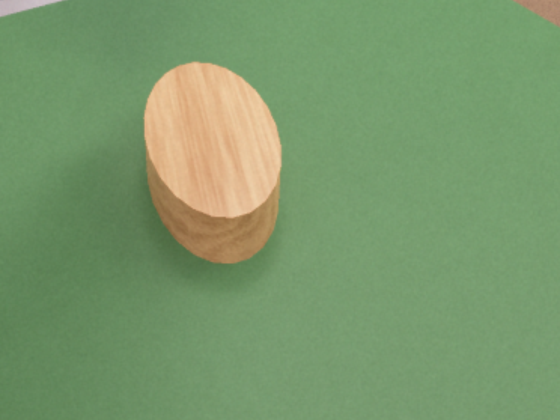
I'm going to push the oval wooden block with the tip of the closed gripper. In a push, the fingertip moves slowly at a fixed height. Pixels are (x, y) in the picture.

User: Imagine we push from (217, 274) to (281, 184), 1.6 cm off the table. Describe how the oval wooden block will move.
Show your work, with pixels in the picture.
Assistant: In the picture, it goes mostly up.
The center of mass is at (210, 153).
The push's line passes right of the center of mass.
Pushing up, right of the center of mass, turns it counterclockwise.
Answer: It slides, and turns counterclockwise by about 25° (seen from above).
